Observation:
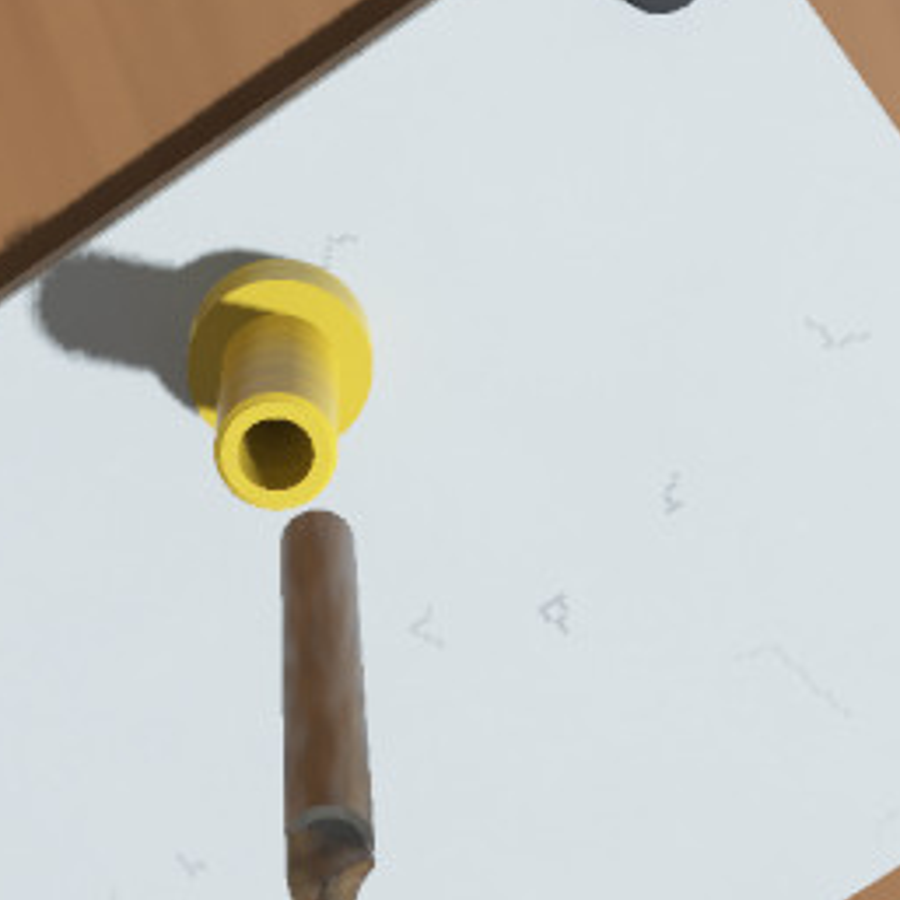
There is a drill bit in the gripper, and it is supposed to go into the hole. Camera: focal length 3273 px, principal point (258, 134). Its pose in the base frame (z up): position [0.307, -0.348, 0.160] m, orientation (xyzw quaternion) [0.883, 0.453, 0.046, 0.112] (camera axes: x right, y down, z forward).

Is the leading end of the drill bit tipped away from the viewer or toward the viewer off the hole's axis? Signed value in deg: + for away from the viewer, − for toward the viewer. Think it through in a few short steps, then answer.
If it were straight, the drill bit would be seen about 21° from end-on
It's seen about 25° from end-on
Its tail end leans 25 - 21 = 4° away from the viewer, so its leading end points toward the viewer
=> -4

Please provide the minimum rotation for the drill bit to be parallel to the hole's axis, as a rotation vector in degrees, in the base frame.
[-1, -4, 0]

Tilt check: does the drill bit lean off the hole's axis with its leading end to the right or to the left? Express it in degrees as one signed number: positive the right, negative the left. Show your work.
Leading end at (317, 540)
20 mm back along its center line: (327, 786)
If it were straight, that would be at (315, 749)
The difference has a component of 12.9 px to the right
At about 29.06 px/mm, that's 12.9 / 29.06 = 0.4 mm
Its tail end leans asin(0.4 / 20) = 1° that way, so its leading end points to the left
=> -1

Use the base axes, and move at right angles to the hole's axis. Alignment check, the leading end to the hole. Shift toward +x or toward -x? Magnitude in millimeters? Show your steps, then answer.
Move to the right ≈ -2.0 mm, along [0.61, 0.80, 0.00]
Move away from the viewer ≈ 9.8 mm, along [0.80, -0.61, 0.00]
x: -2.0 × 0.61 + 9.8 × 0.8 = 6.6 mm
=> 6.6 mm +x

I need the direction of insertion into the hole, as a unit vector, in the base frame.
[0.00, 0.00, -1.00]

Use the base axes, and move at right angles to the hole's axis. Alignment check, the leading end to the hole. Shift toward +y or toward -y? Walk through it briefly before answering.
Move to the right ≈ -2.0 mm, along [0.61, 0.80, 0.00]
Move away from the viewer ≈ 9.8 mm, along [0.80, -0.61, 0.00]
y: -2.0 × 0.8 + 9.8 × -0.61 = -7.6 mm
=> -y

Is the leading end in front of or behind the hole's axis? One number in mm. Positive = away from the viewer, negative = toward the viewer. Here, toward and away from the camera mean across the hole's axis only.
-9.8

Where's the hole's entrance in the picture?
(275, 454)

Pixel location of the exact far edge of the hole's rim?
(274, 490)

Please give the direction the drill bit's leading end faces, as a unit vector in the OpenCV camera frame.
[0.00, -0.31, 0.95]

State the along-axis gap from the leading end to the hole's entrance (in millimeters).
38.0

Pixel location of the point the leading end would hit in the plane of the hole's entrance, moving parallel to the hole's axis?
(319, 275)

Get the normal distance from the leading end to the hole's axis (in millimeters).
10.0
